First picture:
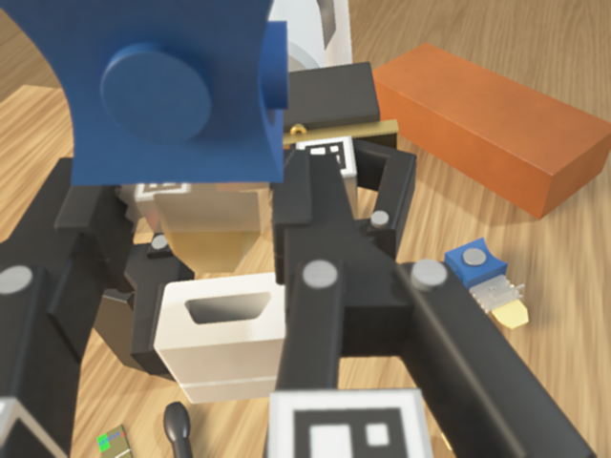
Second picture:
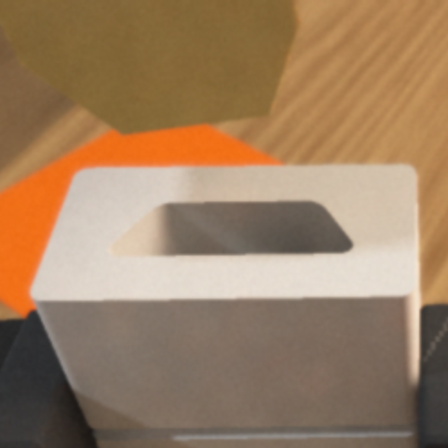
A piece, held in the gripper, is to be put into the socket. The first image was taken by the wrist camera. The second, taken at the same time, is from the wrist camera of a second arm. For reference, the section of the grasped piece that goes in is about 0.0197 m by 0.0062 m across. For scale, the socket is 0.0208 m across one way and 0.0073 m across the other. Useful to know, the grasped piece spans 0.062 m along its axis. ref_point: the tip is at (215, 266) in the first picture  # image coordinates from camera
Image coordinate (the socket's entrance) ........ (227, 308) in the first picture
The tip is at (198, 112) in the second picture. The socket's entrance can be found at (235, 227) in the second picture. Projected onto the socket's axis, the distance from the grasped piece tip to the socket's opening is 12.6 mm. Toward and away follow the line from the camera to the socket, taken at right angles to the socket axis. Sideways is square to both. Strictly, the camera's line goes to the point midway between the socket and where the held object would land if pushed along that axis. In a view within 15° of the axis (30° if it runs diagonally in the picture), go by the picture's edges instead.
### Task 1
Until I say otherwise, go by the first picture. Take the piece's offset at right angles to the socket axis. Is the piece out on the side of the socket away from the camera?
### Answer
Yes
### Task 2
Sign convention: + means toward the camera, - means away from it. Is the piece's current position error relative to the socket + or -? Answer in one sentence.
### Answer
The error is -.
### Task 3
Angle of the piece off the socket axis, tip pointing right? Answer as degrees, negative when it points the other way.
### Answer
-7
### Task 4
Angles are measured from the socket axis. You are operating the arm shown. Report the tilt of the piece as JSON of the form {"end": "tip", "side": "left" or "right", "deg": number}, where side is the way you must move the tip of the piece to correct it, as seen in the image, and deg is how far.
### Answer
{"end": "tip", "side": "right", "deg": 7}
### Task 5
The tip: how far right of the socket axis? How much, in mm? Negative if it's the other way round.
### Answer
1.1
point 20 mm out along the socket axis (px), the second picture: (187, 2)
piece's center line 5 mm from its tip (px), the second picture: (175, 50)
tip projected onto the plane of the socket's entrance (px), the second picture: (227, 243)
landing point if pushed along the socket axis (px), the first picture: (229, 300)
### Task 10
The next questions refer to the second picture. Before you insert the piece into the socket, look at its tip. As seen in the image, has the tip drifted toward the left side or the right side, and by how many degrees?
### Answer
The right side, 7 degrees
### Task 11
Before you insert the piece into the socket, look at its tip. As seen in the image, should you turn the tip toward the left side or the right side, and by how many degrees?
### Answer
The left side, 7 degrees
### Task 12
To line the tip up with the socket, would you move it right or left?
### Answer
right
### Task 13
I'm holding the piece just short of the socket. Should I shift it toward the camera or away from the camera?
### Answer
I should shift it away from the camera.
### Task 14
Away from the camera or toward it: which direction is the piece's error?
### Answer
Toward the camera.
